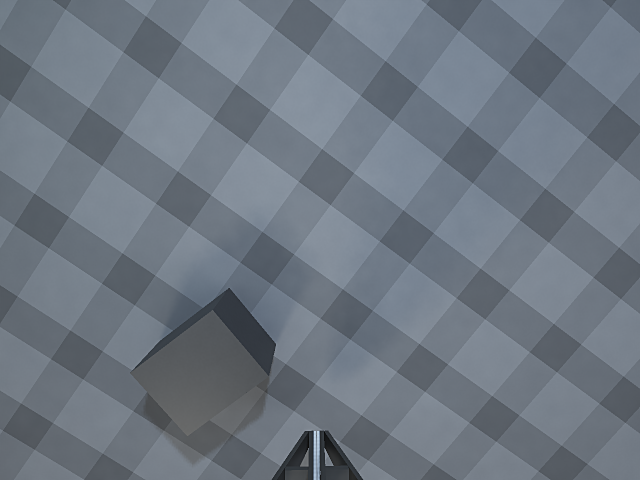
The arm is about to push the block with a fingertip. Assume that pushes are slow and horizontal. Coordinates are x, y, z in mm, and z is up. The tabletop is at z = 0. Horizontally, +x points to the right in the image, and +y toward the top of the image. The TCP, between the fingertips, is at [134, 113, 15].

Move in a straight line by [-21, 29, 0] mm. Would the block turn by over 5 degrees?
Yes.
